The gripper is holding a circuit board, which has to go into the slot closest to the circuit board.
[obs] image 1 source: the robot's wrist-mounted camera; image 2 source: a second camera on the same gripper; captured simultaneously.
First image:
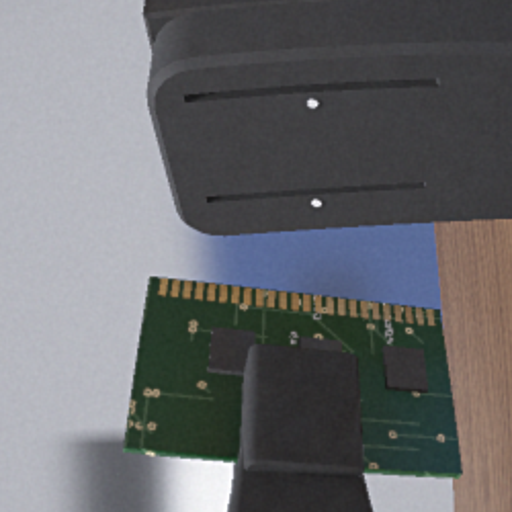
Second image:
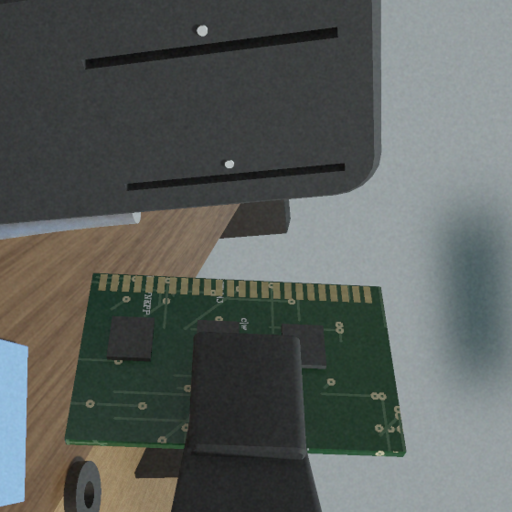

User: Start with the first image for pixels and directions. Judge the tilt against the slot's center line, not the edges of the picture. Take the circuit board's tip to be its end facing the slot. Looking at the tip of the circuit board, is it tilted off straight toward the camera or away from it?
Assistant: Away
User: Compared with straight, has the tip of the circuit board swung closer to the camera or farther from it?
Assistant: farther
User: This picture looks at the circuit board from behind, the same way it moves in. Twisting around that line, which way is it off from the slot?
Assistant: Clockwise.
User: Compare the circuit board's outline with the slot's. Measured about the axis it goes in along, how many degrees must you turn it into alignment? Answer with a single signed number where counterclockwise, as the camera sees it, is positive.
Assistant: +13 degrees
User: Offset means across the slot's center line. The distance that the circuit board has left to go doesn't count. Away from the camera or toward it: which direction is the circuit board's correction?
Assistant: Toward the camera.
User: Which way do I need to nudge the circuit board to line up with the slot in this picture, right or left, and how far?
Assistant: Right, 5.8 mm
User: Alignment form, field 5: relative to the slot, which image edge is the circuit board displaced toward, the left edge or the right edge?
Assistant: Left edge
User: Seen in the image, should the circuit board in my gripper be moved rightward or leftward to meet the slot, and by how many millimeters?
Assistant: Rightward, 5.8 mm
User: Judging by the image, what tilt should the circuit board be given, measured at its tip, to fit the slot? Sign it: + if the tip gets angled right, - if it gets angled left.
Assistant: -2°
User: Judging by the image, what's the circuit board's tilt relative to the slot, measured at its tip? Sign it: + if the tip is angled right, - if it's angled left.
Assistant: 2°
